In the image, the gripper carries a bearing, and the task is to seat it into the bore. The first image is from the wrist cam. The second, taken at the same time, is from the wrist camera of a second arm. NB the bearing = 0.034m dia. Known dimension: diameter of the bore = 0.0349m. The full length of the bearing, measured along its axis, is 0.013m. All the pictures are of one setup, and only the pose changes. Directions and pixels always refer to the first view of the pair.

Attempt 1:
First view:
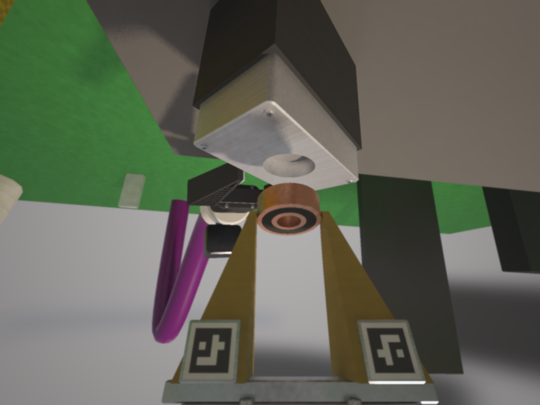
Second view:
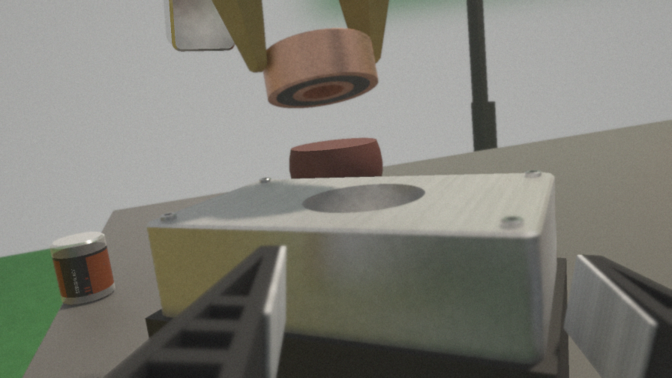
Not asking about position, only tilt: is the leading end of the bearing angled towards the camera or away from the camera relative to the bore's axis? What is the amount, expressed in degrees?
Away, 15.9 deg

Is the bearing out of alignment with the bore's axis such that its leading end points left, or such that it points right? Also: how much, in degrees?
Left, 3.8 deg
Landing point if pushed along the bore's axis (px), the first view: (289, 153)
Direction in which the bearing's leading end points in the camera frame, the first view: [0.00, -0.83, 0.55]

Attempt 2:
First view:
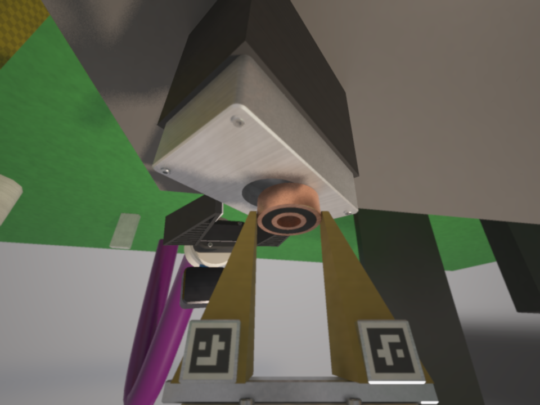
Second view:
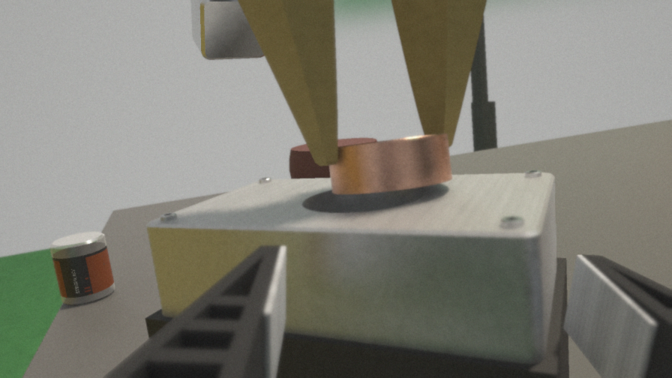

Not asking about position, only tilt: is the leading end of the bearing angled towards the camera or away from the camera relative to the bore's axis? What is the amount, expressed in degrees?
Away, 6.5 deg

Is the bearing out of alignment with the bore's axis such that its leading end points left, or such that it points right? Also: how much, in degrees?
Left, 2.2 deg
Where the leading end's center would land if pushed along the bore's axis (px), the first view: (288, 198)
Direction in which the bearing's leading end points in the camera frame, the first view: [0.00, -0.83, 0.55]

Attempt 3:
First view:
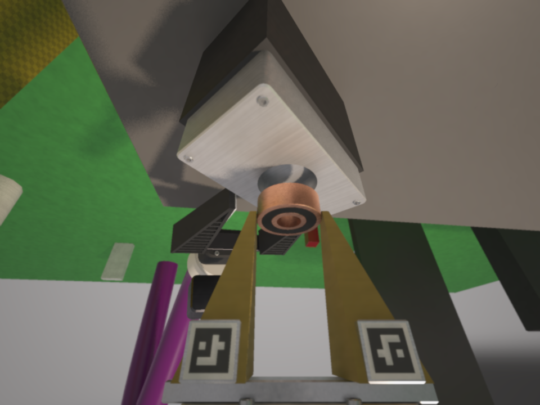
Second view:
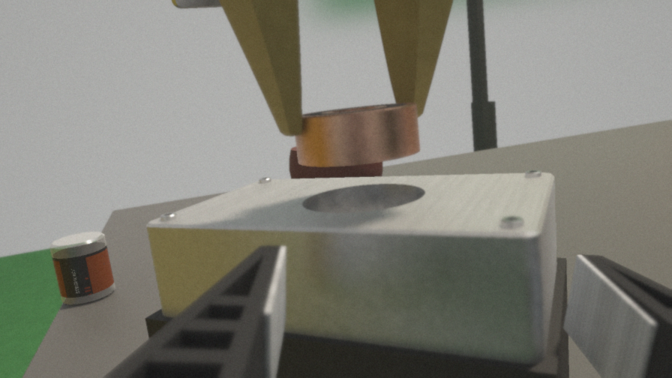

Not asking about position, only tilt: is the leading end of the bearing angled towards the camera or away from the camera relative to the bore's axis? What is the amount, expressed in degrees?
0.0 deg

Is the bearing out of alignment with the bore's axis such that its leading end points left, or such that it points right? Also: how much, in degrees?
0.0 deg
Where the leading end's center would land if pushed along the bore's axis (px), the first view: (287, 184)
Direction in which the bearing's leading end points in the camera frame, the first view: [0.00, -0.83, 0.55]

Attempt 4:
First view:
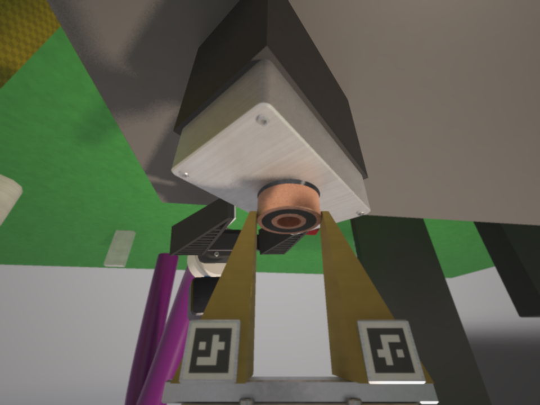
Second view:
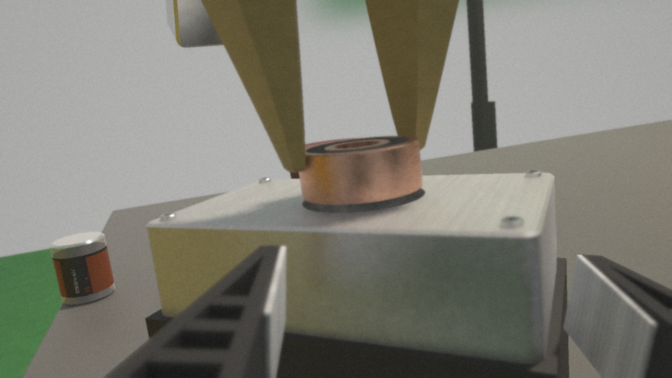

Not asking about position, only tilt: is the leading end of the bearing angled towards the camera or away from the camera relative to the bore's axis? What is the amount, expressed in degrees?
0.0 deg

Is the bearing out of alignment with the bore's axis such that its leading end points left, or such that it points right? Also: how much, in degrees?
Right, 0.4 deg
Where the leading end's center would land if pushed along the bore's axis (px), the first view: (288, 197)
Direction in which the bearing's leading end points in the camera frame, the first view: [0.01, -0.87, 0.50]

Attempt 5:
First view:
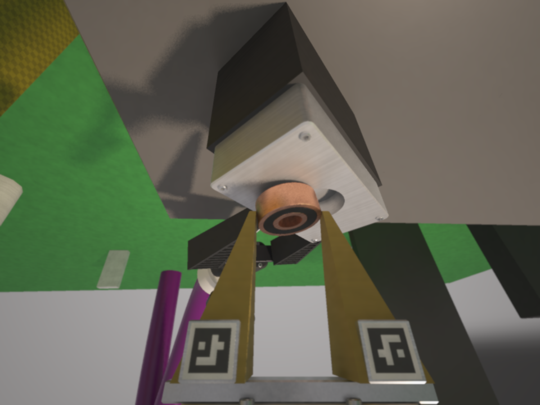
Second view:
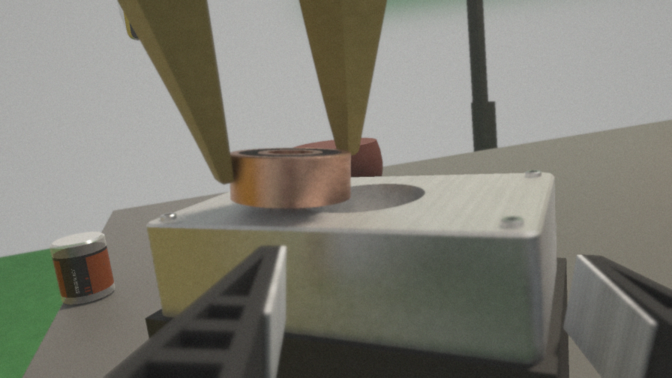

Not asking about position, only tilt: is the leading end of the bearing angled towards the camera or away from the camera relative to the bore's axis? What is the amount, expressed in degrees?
Towards, 1.8 deg

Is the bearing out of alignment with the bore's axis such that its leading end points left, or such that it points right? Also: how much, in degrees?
Left, 6.5 deg
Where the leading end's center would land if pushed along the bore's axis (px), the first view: (285, 198)
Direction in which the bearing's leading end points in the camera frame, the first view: [-0.16, -0.83, 0.53]
